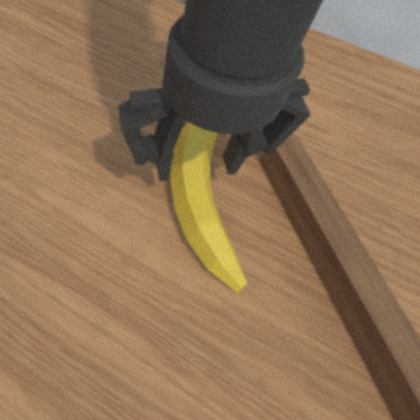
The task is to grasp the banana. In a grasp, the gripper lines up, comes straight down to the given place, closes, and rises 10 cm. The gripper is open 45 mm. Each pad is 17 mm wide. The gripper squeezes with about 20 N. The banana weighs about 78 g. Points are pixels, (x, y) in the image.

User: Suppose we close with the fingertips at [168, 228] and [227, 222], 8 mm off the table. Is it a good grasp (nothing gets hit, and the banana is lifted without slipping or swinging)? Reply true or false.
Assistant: true
